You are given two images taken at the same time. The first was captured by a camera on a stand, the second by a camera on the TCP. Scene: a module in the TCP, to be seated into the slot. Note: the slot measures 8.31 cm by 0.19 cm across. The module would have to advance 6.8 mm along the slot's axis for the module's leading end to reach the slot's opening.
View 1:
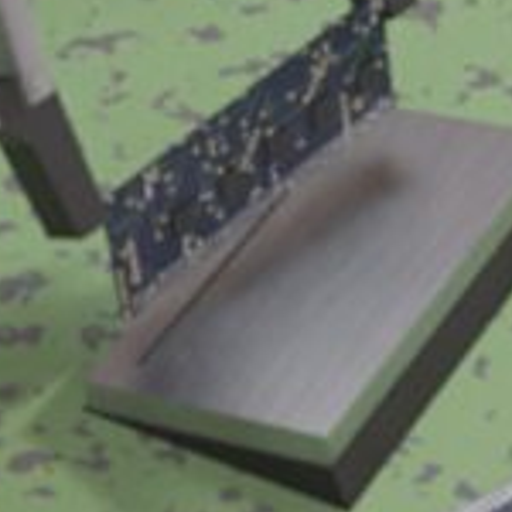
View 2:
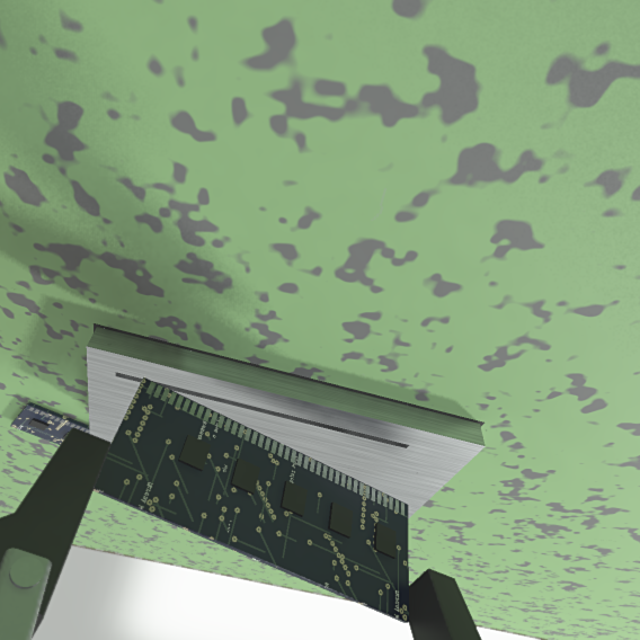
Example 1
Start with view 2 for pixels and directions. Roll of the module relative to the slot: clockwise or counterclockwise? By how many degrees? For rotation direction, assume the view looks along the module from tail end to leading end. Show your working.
Across its leading end, its midline runs from (150, 381) to (401, 502)
Matched to the slot, that would run from (143, 401) to (421, 488)
So it's rolled about 15° clockwise
So: clockwise, 15 degrees
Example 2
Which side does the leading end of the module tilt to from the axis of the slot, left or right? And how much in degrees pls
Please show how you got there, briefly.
Leading end at (282, 445)
30 mm back along its center line: (259, 559)
If it were straight, that would be at (269, 560)
The difference has a component of 10.3 px left
At about 4.44 px/mm, that's 10.3 / 4.44 = 2.3 mm
Its tail end leans asin(2.3 / 30) = 4° that way, so its leading end points right
So: right, 4 degrees
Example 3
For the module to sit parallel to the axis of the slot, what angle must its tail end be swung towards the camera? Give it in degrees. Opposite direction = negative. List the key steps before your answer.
Leading end at (282, 445)
30 mm back along its center line: (259, 559)
If it were straight, that would be at (269, 560)
The difference has a component of 1.3 px away from the camera
At about 1.7 px/mm, that's 1.3 / 1.7 = 0.8 mm
Its tail end leans asin(0.8 / 30) = 2° that way, so its leading end points towards the camera
So: 2
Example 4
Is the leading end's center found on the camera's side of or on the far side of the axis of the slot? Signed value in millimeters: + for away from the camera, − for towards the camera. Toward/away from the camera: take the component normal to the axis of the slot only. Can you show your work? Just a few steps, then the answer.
View 2: leading end at (282, 445), slot at (264, 411)
View 1: leading end at (262, 209), slot at (235, 251)
Let g be the gap along the axis, d the offset away from view 2's camera, and s the offset to the right in view 2
s ≈ 6.2 mm
In view 2 it looks 8.1 mm out along the axis: 0.81 g + 0.58 d - 0.02 s = 8.1
In view 1 it looks 6.8 mm across the axis (right is positive): 0.91 d + 0.41 s = 6.8
Solving: g = 6.8 mm, d = 4.7 mm
So: 4.7
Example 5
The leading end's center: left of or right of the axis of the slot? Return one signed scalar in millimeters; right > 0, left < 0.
6.2
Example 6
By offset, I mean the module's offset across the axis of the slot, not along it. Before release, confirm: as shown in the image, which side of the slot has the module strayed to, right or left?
Right
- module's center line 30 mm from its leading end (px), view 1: (244, 93)
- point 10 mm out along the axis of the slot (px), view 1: (229, 211)
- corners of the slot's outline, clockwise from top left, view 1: (318, 148), (326, 149), (145, 362), (137, 360)
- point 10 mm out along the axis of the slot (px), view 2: (259, 442)
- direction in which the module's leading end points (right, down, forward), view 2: [0.21, -0.68, 0.70]
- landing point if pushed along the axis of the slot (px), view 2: (284, 424)
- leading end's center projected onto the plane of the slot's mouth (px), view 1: (266, 235)
